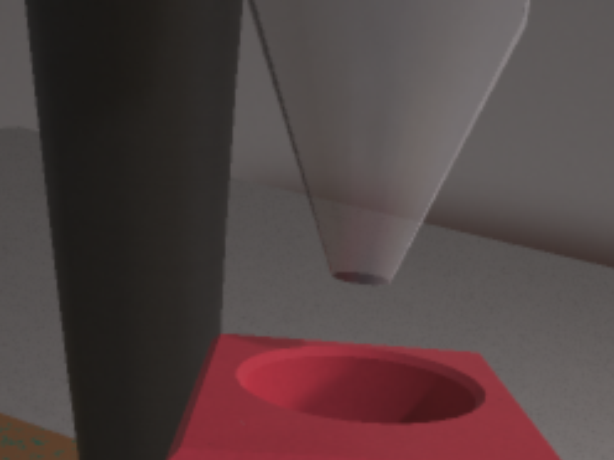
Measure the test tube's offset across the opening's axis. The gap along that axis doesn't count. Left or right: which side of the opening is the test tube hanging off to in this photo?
left

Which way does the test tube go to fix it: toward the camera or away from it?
Toward the camera, 2.3 mm.

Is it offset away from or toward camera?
Away
